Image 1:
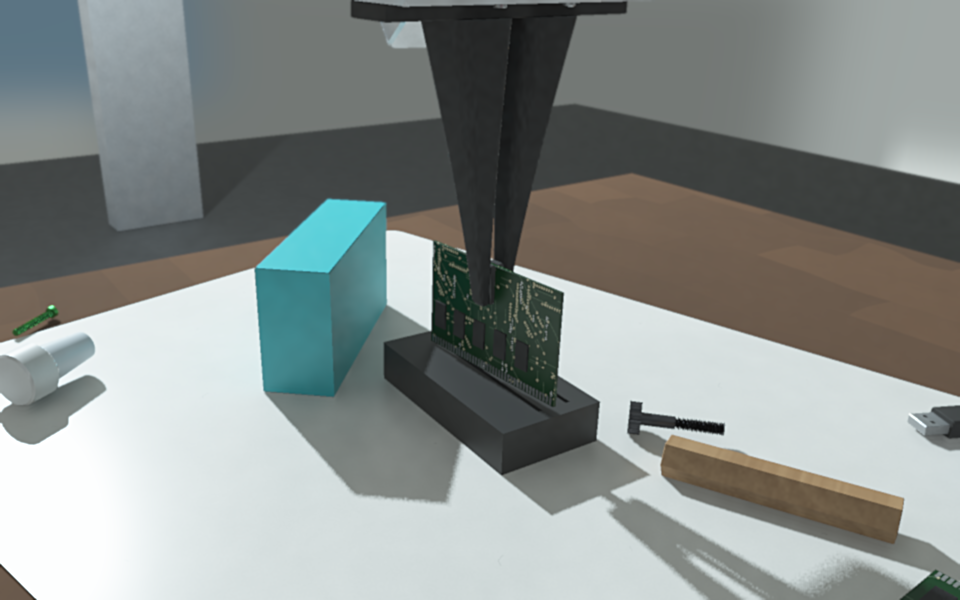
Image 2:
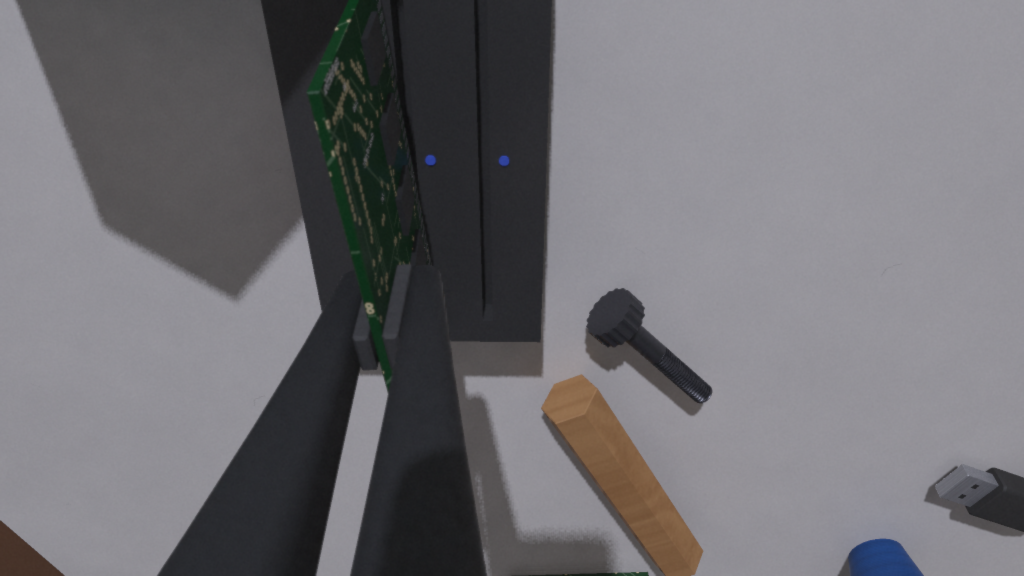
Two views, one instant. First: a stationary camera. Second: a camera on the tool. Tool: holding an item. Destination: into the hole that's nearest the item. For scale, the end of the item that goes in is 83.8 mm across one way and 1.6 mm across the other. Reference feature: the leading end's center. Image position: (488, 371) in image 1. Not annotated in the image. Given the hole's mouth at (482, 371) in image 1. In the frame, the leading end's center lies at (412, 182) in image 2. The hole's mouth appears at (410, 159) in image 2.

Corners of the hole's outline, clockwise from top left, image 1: (433, 338), (437, 337), (540, 409), (536, 410)
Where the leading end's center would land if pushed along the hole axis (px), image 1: (488, 374)
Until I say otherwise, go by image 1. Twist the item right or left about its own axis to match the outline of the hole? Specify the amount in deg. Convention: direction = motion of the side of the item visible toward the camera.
5° left
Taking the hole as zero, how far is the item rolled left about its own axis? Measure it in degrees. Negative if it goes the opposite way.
-5
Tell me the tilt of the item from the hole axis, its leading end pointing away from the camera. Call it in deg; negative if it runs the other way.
-1
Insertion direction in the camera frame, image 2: [0.01, -0.63, 0.78]
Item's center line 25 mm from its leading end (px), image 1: (490, 319)
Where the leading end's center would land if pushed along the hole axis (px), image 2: (413, 178)
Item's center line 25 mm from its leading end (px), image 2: (399, 256)
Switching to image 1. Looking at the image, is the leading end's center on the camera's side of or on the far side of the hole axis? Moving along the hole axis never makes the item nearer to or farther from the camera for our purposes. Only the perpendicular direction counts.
Camera's side
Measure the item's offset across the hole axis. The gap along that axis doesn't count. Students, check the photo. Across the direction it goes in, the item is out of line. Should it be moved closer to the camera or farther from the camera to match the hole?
Farther
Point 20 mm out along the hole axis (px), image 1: (484, 330)
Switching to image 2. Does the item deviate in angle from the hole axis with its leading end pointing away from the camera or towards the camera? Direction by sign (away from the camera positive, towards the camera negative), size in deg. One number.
1
